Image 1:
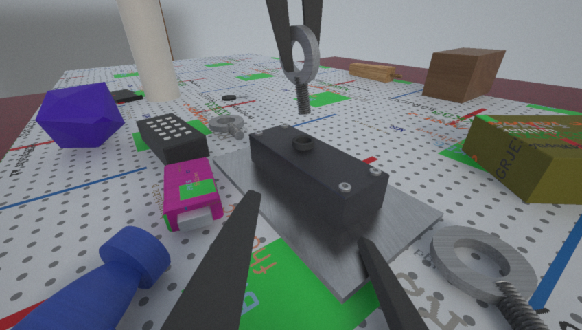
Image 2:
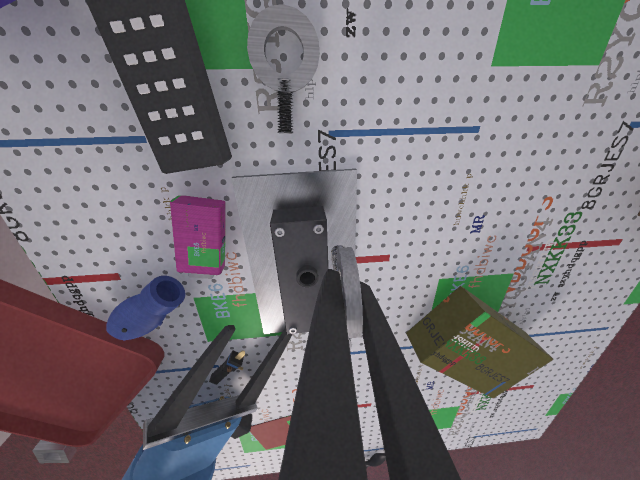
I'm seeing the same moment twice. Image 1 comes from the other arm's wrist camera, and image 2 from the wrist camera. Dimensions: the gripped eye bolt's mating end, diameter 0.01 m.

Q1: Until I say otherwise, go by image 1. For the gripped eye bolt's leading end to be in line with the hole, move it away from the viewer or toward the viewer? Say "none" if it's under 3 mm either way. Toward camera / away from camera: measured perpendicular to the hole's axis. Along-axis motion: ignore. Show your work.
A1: Image 1: leading end at [304, 113], hole at [303, 139]
Image 2: leading end at [338, 252], hole at [307, 279]
Let g be the gap along the axis, d the offset away from image 1's camera, and s the offset to the right in image 1
s ≈ 0.4 mm
In image 1 it looks 19.5 mm out along the axis: 0.91 g + 0.42 d = 19.5
In image 2 it looks -14.2 mm out along the axis: 0.62 g - 0.61 d + 0.49 s = -14.2
Solving: g = 7.2 mm, d = 30.9 mm
=> Toward
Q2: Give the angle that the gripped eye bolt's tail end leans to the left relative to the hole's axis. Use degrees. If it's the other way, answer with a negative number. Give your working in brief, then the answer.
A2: Leading end at [304, 113]
50 mm back along its center line: [296, 40]
If it were straight, that would be at [306, 39]
The difference has a component of 10.4 px to the left
At about 1.52 px/mm, that's 10.4 / 1.52 = 6.8 mm
Its tail end leans asin(6.8 / 50) = 8° that way, so its leading end points to the right
=> 8
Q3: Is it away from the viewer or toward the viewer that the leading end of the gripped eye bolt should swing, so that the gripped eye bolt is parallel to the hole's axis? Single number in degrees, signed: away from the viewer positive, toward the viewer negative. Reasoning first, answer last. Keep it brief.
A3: If it were straight, the gripped eye bolt would be seen about 71° from end-on
It's seen about 75° from end-on
Its tail end leans 75 - 71 = 4° away from the viewer, so its leading end points toward the viewer
=> 4
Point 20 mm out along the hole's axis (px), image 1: [304, 109]
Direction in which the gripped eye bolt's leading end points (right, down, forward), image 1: [0.15, 0.89, 0.43]
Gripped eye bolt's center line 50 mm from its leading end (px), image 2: [351, 304]
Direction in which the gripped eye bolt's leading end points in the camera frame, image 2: [-0.02, -0.30, 0.95]
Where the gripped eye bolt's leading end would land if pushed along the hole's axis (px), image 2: [337, 246]
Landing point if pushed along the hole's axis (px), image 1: [304, 122]
